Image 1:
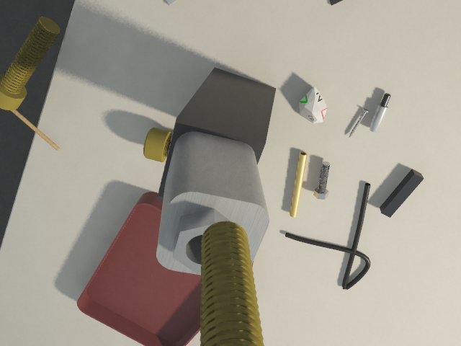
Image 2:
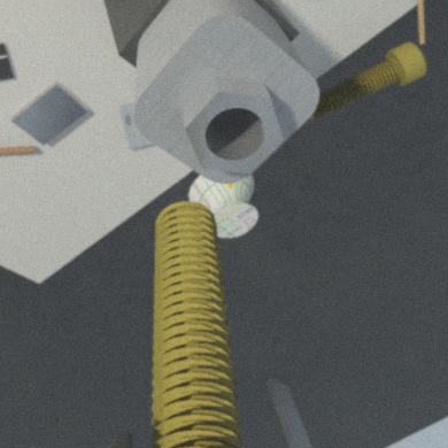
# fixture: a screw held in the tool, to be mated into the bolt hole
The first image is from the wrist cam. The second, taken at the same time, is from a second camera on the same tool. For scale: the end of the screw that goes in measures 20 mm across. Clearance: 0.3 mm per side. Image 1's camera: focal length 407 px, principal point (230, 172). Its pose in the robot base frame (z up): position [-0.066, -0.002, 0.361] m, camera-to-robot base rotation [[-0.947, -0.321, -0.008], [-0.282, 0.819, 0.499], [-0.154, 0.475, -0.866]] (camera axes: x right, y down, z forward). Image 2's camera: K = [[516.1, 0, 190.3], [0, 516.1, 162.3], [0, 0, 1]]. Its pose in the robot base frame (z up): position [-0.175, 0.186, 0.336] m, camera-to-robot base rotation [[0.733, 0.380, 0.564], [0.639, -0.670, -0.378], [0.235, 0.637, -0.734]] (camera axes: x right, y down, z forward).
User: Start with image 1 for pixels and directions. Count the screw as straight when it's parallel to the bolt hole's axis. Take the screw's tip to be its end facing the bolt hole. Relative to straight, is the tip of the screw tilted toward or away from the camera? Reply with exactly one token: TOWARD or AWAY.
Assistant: AWAY
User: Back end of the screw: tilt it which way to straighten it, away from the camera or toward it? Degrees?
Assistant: Away from the camera, 4°
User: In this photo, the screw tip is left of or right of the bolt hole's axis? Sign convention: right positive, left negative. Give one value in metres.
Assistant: 0.009
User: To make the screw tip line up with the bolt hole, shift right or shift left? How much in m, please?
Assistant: left, 0.009 m
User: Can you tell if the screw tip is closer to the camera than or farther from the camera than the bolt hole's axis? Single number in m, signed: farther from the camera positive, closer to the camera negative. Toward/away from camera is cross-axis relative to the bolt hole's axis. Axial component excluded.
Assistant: -0.026
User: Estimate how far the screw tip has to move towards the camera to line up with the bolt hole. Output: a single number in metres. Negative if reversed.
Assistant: -0.026
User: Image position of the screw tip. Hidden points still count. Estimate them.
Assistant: (224, 238)
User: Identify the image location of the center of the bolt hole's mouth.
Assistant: (205, 250)
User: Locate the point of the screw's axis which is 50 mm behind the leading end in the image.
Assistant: (231, 335)
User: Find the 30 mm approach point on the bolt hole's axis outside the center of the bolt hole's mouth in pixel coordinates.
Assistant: (206, 297)
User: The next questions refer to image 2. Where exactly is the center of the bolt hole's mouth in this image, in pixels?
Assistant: (235, 134)
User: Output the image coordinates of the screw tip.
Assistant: (186, 222)
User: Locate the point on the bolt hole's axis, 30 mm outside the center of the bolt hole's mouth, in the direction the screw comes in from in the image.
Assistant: (249, 185)
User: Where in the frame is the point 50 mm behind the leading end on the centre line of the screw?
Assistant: (192, 361)
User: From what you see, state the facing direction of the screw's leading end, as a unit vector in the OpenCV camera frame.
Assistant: [-0.04, -0.59, 0.80]
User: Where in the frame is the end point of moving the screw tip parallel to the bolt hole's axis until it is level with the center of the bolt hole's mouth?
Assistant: (182, 185)
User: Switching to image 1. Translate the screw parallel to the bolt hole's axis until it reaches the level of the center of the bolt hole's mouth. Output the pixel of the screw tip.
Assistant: (222, 208)
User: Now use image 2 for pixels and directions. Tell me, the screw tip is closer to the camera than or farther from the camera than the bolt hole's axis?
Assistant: farther
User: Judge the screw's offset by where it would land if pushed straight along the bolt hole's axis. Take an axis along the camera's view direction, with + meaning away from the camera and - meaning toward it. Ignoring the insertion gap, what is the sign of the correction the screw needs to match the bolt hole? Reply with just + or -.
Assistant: -
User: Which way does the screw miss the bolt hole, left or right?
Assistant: left
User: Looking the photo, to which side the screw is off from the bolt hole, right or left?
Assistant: Left
